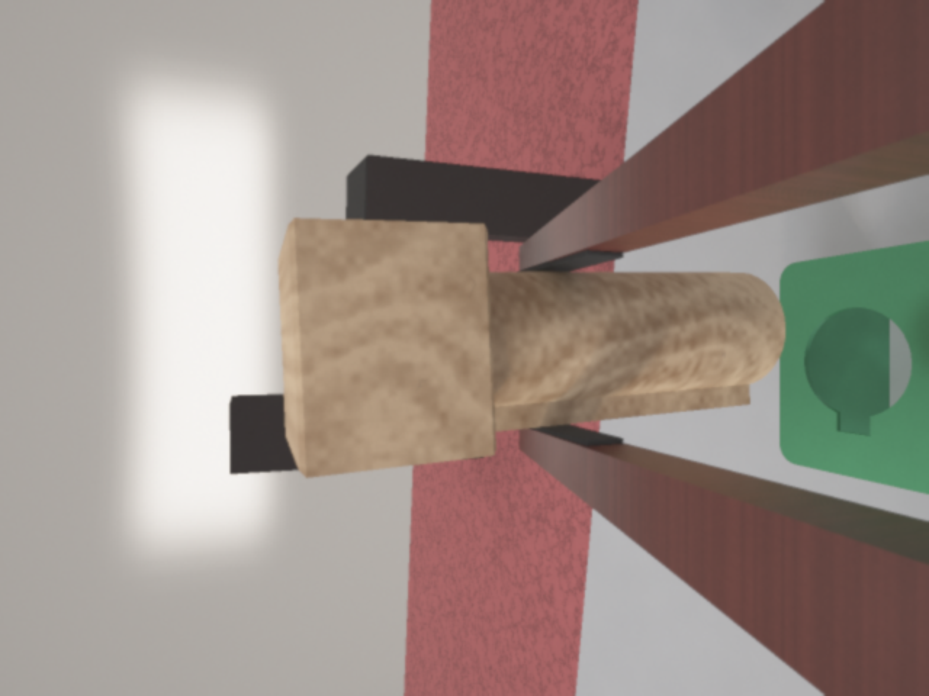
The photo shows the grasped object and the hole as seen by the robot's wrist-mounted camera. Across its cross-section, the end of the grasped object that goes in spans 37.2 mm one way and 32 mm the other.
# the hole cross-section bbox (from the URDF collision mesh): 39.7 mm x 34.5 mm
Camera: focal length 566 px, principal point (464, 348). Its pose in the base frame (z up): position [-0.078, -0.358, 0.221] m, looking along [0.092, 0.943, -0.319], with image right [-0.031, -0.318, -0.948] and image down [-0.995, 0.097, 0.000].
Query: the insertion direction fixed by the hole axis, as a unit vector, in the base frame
[0.00, 0.00, -1.00]
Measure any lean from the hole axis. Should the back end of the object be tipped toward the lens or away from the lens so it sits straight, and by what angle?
Away from the lens, 2°
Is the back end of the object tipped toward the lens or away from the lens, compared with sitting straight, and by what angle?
Toward the lens, 2°
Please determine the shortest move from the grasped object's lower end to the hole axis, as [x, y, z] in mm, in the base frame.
[-9.7, 2.8, 0.0]
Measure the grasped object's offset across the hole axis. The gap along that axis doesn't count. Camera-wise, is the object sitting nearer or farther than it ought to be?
nearer
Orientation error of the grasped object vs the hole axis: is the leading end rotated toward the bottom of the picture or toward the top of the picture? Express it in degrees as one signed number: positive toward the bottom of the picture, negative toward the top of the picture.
-3
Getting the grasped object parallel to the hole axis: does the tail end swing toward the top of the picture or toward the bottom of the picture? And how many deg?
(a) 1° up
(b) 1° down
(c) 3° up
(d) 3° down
c
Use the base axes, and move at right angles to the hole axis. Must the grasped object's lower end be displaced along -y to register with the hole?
No
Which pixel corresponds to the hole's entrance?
(853, 362)
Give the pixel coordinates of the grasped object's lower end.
(735, 329)
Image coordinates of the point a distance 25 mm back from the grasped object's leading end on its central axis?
(664, 332)
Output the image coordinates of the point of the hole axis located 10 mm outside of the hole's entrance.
(829, 362)
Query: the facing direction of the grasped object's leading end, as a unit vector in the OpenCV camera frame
[0.94, -0.05, 0.35]
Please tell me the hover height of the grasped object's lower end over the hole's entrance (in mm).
48.2
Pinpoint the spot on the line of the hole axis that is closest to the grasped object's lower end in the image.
(730, 363)
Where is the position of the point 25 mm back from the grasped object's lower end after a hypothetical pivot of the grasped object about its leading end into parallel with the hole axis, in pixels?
(661, 328)
